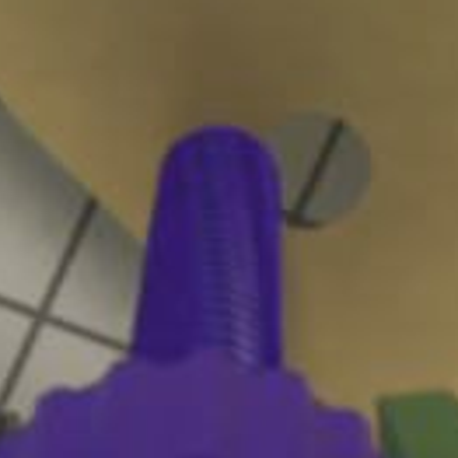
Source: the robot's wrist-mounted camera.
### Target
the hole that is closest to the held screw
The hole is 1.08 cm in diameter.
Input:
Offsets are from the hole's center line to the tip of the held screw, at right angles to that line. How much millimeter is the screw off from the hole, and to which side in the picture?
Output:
7 mm to the left
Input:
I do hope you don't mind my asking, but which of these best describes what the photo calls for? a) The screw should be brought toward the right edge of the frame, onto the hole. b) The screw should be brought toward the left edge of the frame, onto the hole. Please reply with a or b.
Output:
a
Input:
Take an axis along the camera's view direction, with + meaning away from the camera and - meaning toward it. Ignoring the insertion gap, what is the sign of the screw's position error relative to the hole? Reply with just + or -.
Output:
-
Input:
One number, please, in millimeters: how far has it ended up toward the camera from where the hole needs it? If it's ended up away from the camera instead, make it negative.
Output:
+1 mm
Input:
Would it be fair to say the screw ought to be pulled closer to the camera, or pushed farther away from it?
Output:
pushed
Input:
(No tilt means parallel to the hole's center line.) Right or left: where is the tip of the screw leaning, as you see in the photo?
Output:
right
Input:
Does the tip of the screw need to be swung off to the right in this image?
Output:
No.
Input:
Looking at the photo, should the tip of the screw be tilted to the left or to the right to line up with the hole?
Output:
To the left.
